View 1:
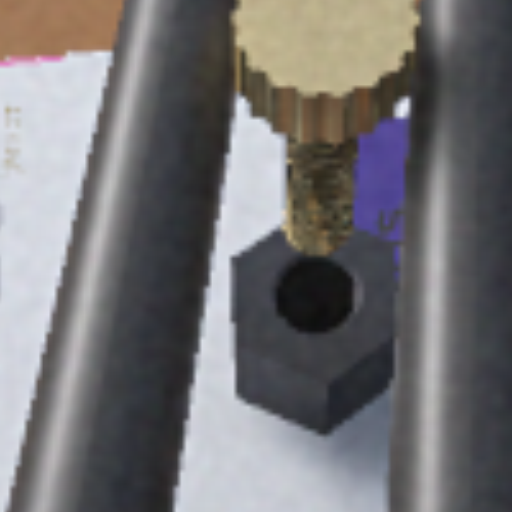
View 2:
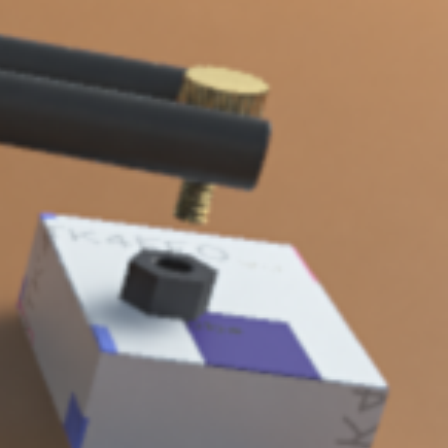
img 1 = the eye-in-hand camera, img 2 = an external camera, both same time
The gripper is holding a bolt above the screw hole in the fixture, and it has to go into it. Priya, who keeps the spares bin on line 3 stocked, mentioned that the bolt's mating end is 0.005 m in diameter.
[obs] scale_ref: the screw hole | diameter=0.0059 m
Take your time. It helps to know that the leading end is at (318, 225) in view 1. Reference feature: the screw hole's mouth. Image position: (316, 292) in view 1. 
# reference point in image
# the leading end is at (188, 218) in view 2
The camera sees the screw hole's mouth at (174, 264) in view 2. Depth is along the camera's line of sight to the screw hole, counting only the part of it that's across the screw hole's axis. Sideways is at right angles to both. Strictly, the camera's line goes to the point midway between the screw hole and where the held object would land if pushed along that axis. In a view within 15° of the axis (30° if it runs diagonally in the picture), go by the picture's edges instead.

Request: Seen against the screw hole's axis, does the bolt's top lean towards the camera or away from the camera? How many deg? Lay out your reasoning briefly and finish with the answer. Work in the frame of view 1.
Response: Leading end at (318, 225)
20 mm back along its center line: (325, 34)
If it were straight, that would be at (325, 34)
The difference has a component of 0.4 px towards the camera
At about 12.55 px/mm, that's 0.4 / 12.55 = 0.0 mm
Its top leans asin(0.0 / 20) = 0° that way
Answer: 0°

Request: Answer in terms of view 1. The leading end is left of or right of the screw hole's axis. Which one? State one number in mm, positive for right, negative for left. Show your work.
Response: Leading end at (318, 225), screw hole at (316, 292)
Gap along the axis ≈ 7.5 mm
Pushed straight in, it lands at (316, 289)
Its miss has a component of 0.6 px left
Scale that way ≈ 13.76 px/mm
Offset = 0.6 / 13.76 = 0.0 mm
Answer: 0.0
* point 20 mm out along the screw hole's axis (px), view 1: (323, 113)
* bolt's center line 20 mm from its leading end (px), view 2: (224, 90)
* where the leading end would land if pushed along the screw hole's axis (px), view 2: (175, 264)
